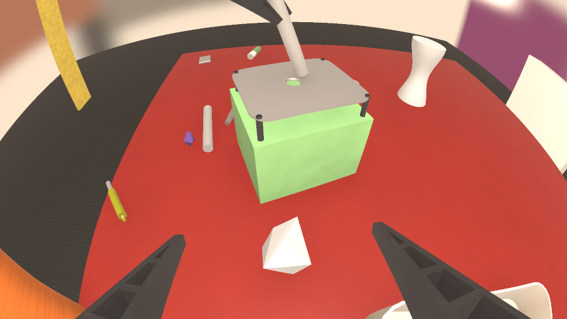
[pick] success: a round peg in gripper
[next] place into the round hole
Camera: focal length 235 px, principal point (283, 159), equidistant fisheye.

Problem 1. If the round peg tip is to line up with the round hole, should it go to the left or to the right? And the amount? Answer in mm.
7.4 mm left

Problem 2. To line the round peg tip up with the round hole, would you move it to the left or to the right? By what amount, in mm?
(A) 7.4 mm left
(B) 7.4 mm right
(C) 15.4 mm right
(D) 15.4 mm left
A

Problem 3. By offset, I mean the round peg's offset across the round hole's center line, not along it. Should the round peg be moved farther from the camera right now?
No

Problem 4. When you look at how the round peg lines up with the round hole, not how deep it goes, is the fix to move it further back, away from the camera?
No

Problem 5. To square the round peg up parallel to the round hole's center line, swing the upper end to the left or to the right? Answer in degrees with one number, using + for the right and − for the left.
20

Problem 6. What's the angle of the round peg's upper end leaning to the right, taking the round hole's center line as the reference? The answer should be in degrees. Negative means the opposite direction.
-20
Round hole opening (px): (293, 81)
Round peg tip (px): (302, 73)
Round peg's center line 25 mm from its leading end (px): (293, 49)
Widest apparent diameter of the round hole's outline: 15 px
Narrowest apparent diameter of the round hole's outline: 7 px
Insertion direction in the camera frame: [-0.01, 0.68, 0.73]
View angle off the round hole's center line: 62°
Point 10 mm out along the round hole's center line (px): (293, 71)
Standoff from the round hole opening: 3.5 mm
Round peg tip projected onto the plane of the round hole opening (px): (301, 76)
